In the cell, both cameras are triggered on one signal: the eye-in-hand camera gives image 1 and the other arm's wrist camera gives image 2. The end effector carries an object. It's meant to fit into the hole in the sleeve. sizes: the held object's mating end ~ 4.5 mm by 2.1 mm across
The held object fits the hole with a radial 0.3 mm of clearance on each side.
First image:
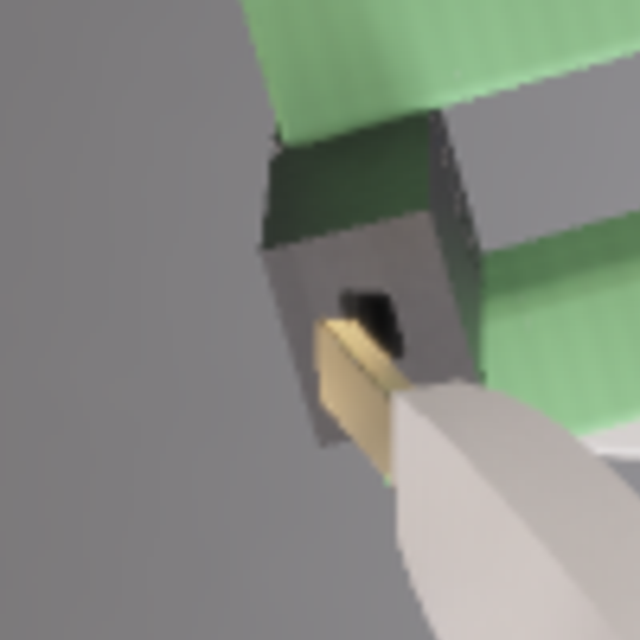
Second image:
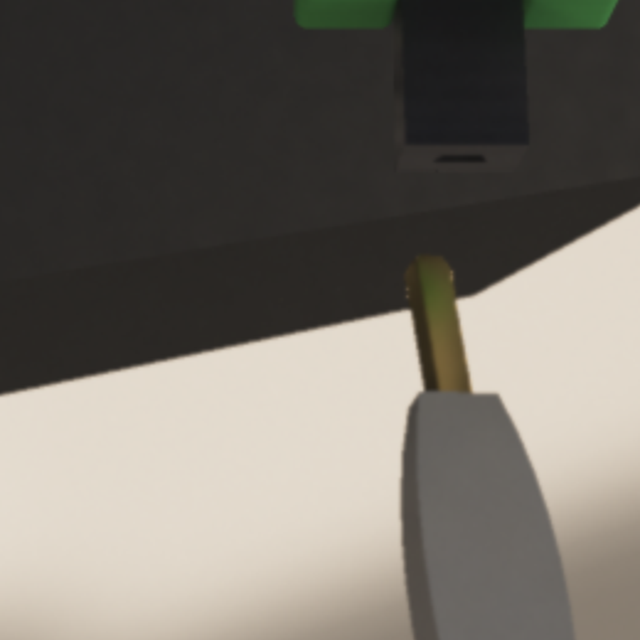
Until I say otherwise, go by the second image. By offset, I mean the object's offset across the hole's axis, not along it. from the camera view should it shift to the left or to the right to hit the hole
to the right
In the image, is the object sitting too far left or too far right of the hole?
Left
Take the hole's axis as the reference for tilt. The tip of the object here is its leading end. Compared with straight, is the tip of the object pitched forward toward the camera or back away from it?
The tip is pitched back away from the camera.
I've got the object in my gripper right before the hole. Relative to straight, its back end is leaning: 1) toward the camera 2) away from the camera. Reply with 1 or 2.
1
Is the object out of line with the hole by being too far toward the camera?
No
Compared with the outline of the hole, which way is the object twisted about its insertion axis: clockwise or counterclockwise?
It's twisted clockwise.
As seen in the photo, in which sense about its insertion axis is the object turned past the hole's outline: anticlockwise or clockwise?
clockwise
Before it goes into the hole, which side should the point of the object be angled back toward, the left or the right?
It should be angled back toward the right.
